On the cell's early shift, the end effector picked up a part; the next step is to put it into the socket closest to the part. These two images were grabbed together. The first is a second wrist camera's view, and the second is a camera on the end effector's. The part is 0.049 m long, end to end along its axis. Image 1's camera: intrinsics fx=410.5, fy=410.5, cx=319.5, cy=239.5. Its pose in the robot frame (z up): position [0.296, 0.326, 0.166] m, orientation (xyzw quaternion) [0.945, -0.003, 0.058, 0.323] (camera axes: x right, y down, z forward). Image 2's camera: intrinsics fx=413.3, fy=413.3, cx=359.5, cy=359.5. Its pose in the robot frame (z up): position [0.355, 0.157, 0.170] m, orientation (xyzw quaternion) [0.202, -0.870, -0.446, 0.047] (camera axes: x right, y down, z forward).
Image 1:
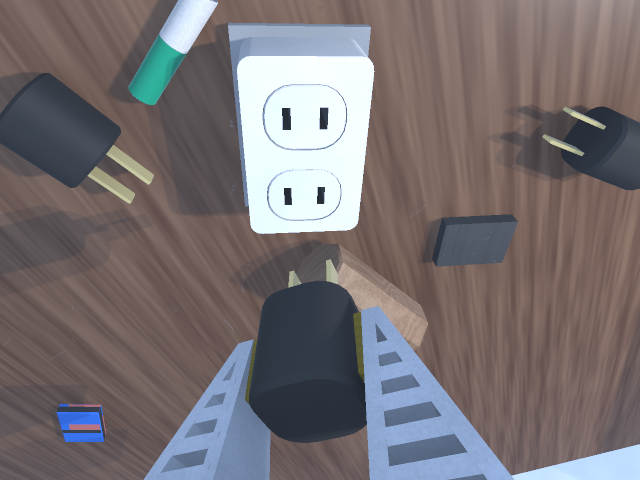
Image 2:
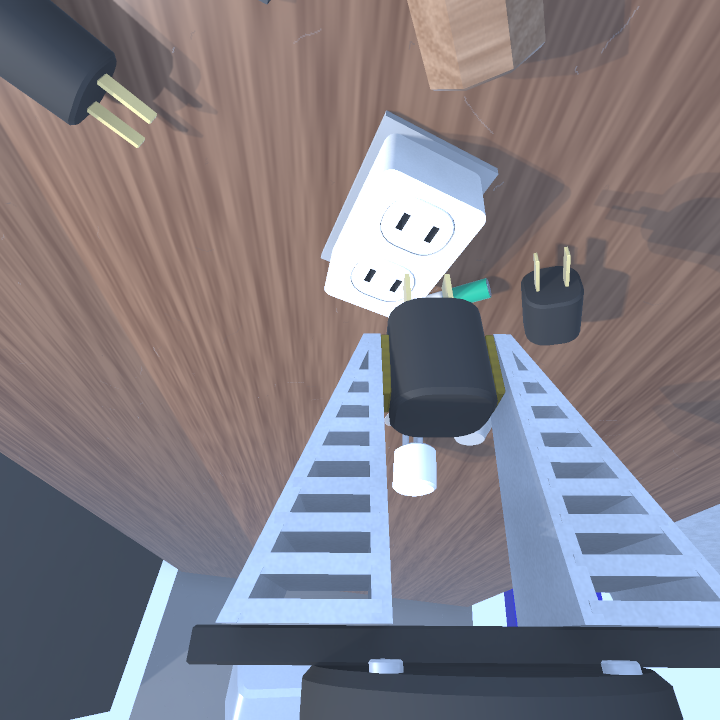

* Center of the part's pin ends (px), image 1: (313, 271)
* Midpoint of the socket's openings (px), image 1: (304, 196)
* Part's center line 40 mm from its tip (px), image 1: (312, 378)
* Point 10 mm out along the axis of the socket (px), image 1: (306, 210)
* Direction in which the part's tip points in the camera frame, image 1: [-0.01, -0.60, 0.80]
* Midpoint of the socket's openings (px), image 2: (417, 228)
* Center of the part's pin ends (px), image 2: (425, 280)
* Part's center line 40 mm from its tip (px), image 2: (438, 387)
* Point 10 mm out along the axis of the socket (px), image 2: (416, 244)
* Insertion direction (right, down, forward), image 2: [0.10, -0.80, 0.60]
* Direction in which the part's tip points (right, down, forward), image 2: [0.01, -0.83, 0.56]
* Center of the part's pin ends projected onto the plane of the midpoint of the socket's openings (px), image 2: (426, 214)
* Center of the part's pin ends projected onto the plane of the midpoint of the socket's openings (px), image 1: (304, 210)

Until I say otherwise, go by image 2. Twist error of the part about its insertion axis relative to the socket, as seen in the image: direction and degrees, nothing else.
counterclockwise 23.2°

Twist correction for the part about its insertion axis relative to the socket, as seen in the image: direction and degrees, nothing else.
clockwise 23.2°

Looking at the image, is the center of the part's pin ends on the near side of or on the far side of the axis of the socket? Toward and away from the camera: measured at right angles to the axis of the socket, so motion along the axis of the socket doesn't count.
Near side

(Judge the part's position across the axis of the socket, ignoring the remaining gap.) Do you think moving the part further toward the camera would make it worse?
Yes

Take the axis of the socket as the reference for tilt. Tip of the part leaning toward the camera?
Yes

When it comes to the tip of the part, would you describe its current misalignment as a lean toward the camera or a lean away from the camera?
Toward

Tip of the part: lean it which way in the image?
Right

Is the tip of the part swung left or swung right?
It's swung left.

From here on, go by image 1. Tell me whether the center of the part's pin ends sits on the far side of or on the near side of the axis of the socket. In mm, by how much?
Far side, 6.6 mm

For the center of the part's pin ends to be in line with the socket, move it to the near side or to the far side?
Near side
